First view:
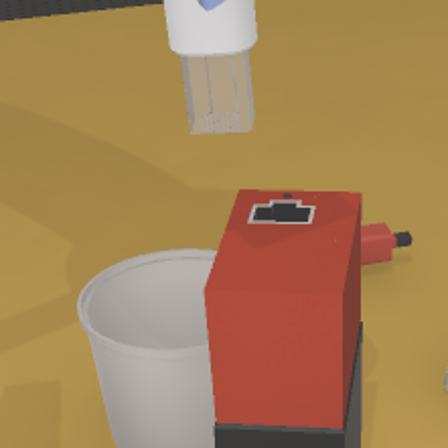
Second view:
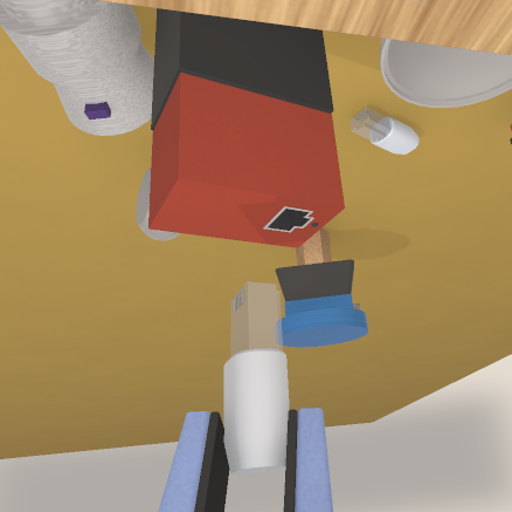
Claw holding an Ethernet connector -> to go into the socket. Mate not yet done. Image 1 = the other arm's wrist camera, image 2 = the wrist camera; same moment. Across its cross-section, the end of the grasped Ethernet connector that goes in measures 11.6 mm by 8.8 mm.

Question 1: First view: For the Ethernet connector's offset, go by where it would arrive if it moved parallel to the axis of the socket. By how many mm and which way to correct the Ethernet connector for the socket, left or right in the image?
10.9 mm right
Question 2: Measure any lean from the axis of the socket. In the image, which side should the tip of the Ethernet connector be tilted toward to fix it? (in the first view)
Left
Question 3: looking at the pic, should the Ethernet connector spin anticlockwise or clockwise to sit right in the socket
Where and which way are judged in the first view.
clockwise
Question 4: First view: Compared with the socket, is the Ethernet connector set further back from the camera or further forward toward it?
Further forward
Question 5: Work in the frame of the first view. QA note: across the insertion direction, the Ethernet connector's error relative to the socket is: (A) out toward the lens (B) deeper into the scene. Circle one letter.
A
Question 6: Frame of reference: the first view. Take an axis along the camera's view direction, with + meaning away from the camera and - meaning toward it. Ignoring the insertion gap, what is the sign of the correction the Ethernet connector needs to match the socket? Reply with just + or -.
+
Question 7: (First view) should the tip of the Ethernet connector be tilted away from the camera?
no
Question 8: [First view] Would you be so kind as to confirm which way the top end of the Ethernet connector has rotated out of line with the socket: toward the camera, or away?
Toward
